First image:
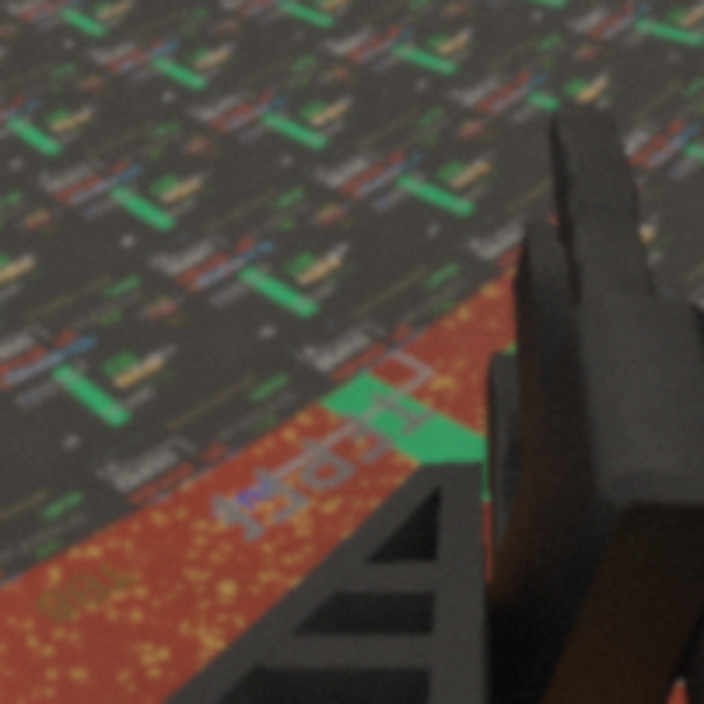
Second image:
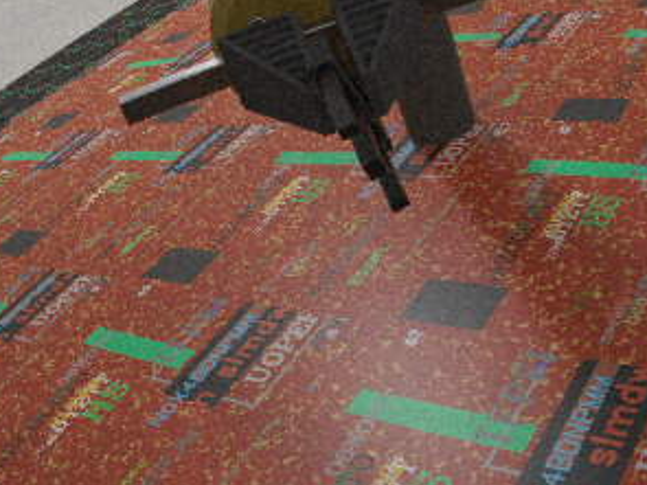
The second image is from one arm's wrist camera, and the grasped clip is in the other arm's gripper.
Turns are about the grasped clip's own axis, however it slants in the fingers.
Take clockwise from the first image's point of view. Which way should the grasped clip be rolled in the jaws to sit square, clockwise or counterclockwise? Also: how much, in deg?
14° counterclockwise

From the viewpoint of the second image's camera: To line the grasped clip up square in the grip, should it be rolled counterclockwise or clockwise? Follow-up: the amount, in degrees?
14° clockwise
